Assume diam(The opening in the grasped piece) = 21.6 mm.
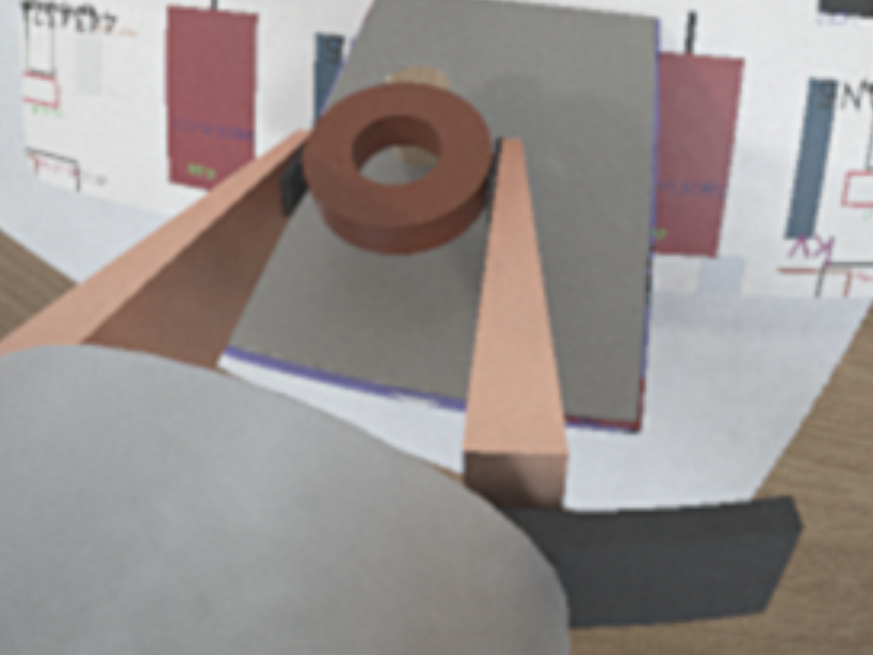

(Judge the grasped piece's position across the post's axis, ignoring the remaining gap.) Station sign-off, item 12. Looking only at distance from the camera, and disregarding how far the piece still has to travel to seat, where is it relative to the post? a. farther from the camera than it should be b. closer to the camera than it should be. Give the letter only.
b
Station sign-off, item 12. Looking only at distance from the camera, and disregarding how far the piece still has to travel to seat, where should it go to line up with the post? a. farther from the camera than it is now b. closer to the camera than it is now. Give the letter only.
a
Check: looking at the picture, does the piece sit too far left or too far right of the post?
Too far left
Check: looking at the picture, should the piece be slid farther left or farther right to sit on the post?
Farther right
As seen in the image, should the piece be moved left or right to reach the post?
Right
